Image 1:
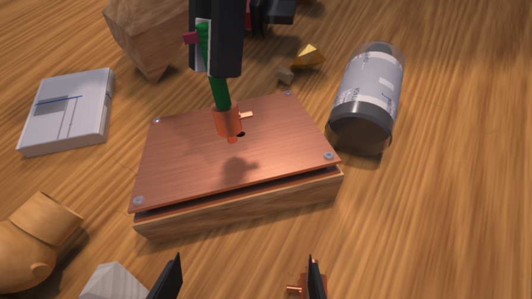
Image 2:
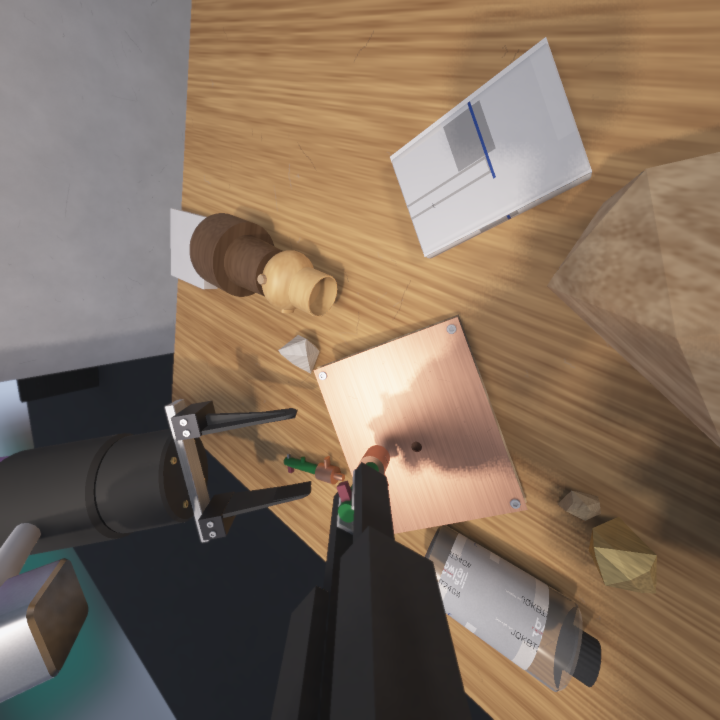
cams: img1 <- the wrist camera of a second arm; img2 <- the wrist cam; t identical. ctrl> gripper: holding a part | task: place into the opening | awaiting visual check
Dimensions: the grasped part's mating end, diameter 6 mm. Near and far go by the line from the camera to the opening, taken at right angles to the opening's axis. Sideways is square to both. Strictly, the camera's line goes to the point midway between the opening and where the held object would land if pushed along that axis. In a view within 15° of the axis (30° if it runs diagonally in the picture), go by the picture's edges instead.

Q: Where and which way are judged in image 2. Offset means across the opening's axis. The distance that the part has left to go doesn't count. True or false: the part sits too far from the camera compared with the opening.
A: True
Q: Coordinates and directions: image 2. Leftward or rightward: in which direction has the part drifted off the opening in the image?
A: Leftward
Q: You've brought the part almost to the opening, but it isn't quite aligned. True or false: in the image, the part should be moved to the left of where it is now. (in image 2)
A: False
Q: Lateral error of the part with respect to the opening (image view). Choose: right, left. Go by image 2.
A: Left
